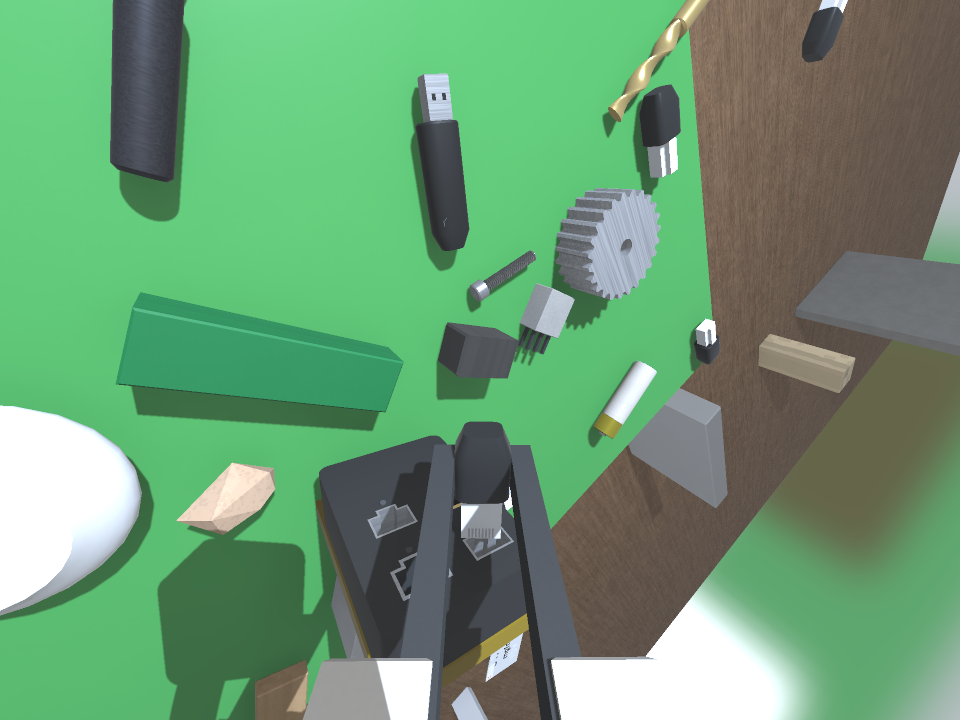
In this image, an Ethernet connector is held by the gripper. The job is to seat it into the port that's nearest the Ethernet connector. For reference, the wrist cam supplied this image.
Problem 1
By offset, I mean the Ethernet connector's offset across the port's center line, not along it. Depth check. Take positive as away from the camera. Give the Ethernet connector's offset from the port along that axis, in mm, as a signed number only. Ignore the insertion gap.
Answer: +2.3
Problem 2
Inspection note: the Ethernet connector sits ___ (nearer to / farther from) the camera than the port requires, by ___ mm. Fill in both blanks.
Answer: Farther from, 2.3 mm
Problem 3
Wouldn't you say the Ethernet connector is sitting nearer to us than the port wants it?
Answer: No
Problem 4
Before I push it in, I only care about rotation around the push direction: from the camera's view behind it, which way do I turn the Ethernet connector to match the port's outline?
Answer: Counterclockwise
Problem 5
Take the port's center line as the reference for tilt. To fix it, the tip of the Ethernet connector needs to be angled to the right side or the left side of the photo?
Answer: It needs to be angled to the left side.
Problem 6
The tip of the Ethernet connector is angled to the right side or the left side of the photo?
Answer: It is angled to the right side.
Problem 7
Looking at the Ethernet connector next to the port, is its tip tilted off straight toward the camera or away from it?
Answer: Its tip is tilted off toward the camera.
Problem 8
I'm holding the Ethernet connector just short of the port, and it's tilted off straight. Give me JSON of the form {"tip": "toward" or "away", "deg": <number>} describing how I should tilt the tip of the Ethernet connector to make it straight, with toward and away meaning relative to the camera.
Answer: {"tip": "away", "deg": 2}
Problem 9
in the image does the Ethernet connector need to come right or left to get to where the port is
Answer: right
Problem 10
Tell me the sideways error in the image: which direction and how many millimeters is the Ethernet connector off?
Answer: Left, 2.6 mm
